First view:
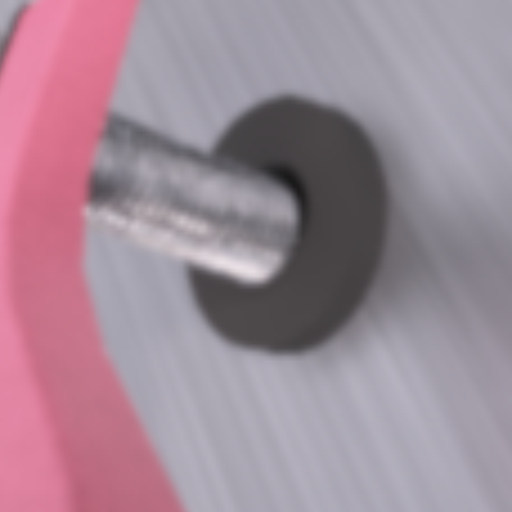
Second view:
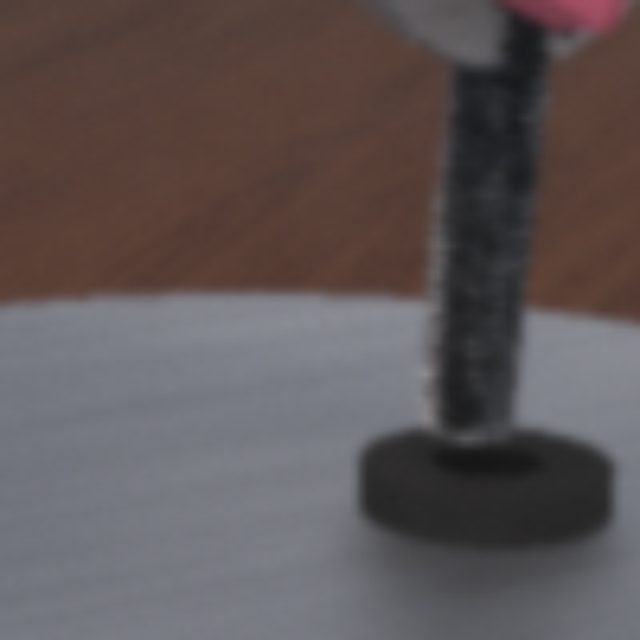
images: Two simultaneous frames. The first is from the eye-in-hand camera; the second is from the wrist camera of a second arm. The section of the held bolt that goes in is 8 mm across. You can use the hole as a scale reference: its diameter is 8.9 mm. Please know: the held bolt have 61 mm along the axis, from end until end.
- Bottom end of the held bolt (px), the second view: (464, 423)
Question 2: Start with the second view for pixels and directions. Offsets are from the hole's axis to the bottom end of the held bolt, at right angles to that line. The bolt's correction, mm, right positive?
1.9 mm
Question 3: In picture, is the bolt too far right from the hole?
No
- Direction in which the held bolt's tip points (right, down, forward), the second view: [-0.07, 0.92, 0.38]
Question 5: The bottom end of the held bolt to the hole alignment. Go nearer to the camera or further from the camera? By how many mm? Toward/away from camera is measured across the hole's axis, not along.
Further, 2.8 mm
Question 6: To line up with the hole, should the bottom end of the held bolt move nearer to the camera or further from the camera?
Further
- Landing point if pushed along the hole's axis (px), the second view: (462, 470)
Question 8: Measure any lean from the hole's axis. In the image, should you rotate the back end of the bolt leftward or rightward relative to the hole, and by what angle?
Leftward, 3°
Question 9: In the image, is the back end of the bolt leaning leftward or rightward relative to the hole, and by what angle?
Rightward, 3°
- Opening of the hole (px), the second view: (487, 461)
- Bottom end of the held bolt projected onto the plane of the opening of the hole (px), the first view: (291, 238)
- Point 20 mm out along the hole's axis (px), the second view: (498, 214)
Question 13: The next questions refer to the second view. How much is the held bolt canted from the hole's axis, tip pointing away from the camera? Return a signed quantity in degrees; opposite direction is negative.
6
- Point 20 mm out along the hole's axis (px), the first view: (100, 175)
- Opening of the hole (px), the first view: (269, 217)
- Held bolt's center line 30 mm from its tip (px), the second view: (500, 50)
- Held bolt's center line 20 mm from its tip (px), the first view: (108, 172)
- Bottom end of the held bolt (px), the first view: (261, 231)
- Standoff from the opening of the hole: 3.9 mm
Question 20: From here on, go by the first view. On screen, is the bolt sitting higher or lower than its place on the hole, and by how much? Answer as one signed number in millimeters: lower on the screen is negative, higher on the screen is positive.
-1.2 mm
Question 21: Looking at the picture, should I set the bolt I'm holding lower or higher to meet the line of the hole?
higher
